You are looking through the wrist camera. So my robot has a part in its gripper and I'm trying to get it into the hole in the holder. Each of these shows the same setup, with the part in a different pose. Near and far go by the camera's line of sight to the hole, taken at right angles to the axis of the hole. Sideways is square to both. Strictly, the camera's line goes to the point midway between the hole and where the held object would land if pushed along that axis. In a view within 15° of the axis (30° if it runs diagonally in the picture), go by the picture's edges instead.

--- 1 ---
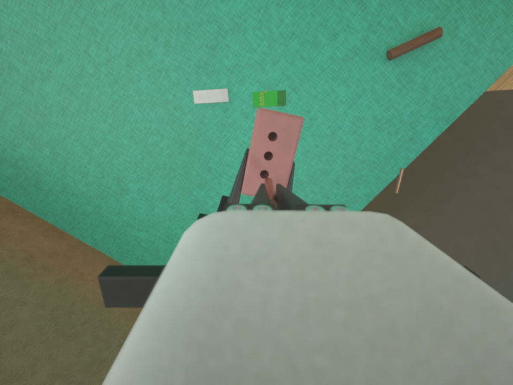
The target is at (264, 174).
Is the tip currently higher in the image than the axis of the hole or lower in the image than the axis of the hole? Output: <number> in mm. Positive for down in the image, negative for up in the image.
3.1

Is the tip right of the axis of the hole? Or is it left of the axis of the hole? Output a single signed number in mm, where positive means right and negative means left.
2.8

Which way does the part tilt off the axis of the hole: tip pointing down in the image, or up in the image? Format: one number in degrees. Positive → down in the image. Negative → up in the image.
1

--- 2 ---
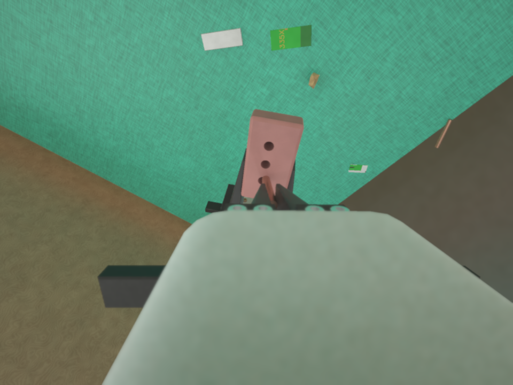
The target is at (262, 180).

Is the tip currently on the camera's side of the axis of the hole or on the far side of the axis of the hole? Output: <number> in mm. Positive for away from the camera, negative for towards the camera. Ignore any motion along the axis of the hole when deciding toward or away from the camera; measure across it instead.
-3.4

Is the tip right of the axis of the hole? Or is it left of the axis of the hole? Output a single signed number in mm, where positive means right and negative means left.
2.4

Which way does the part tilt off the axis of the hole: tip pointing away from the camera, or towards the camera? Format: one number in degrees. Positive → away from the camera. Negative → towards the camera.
19

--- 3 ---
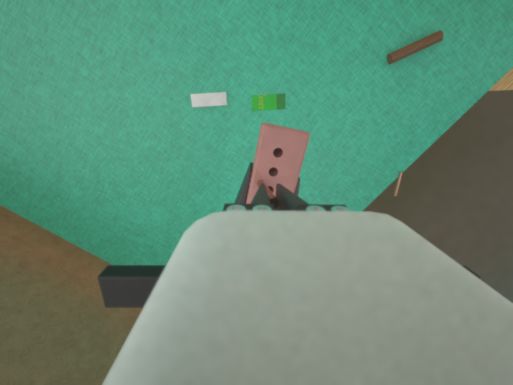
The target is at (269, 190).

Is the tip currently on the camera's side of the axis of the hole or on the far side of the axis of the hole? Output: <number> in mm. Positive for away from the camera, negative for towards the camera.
-7.2

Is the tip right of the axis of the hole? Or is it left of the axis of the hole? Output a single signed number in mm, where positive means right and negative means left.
-5.2

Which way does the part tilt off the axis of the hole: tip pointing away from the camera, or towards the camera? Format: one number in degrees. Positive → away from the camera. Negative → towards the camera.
4

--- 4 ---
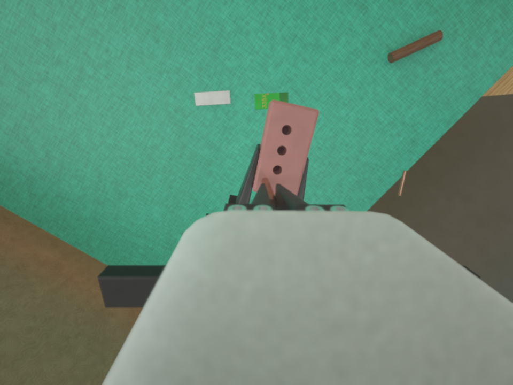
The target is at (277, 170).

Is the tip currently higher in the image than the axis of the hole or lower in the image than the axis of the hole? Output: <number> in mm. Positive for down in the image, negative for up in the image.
8.2

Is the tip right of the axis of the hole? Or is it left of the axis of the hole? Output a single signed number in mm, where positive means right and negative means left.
-9.2

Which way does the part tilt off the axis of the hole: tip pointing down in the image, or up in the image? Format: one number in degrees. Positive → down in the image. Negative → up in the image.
-1

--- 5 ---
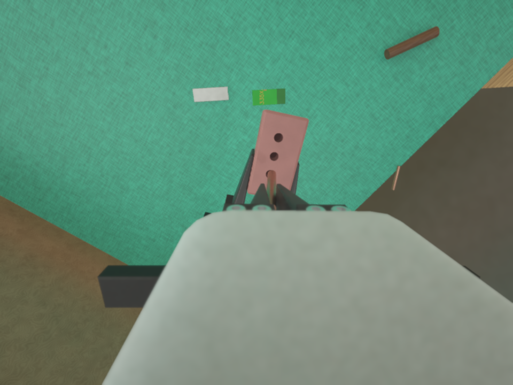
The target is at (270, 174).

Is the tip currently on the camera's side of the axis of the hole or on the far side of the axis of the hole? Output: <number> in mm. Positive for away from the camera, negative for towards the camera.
-4.0

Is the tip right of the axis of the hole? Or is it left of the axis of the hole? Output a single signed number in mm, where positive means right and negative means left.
1.4

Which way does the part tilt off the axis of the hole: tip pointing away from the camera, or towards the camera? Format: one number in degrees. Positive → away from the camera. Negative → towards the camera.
-5

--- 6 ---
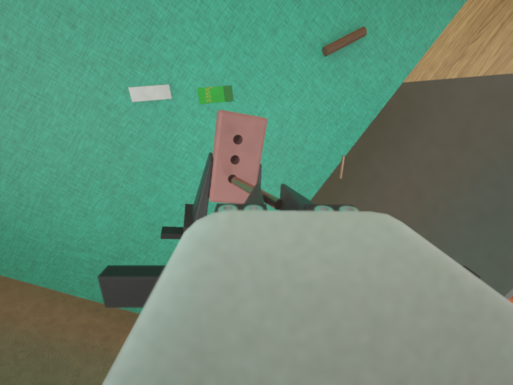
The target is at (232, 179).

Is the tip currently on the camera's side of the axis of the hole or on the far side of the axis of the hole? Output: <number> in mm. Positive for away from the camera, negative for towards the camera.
-0.7

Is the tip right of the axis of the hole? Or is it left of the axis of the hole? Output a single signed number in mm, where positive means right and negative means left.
1.0

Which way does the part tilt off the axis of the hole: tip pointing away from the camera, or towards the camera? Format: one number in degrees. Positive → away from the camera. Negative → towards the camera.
-9

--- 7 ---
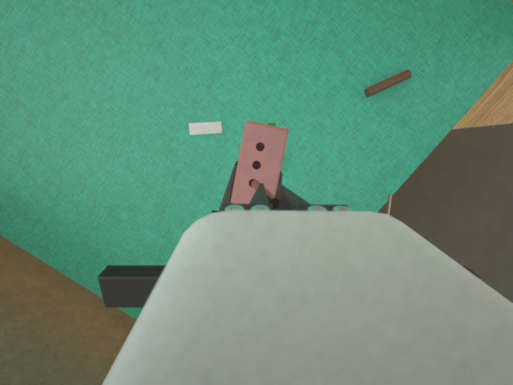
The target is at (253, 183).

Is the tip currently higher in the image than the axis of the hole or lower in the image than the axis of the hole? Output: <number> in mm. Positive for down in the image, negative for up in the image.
-1.2

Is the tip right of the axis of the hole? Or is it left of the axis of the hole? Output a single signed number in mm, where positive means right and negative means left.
1.5

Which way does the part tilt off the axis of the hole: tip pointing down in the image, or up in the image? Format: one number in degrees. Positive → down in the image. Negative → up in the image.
-6

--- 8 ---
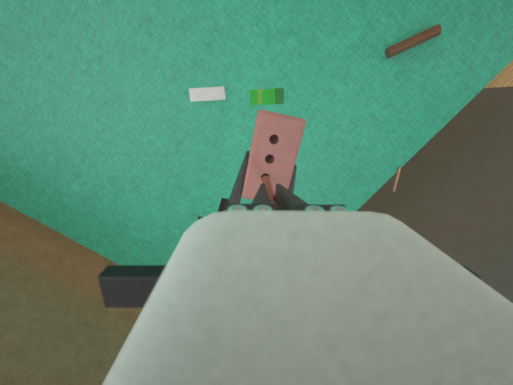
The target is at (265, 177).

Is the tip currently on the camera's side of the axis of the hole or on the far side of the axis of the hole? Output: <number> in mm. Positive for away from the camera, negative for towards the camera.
0.0

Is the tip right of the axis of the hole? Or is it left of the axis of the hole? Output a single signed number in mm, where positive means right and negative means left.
0.0

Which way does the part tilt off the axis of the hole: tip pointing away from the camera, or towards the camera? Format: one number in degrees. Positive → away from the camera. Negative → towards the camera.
0
